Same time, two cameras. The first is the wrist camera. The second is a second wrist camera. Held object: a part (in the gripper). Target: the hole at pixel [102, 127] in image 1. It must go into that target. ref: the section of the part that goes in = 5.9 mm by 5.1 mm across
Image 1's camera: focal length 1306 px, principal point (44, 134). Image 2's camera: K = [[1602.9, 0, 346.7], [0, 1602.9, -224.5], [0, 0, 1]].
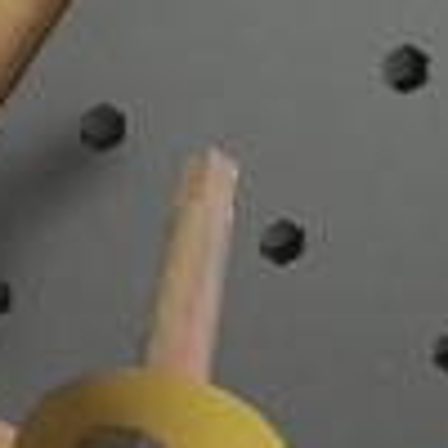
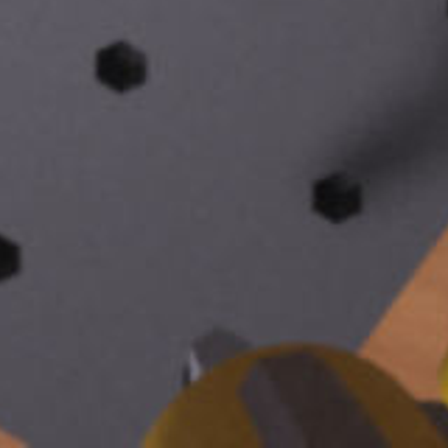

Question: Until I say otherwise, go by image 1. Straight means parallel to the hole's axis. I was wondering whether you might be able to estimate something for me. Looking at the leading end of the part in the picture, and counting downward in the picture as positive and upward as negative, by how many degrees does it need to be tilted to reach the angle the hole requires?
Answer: +19°

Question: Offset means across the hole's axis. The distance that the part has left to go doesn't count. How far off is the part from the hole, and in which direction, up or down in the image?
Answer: 1.4 mm up

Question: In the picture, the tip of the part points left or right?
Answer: right

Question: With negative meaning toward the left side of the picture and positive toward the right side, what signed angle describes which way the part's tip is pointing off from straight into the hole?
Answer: +12°

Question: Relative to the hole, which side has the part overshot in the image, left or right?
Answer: Right

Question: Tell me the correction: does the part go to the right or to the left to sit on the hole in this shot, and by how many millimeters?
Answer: To the left, 9.8 millimeters
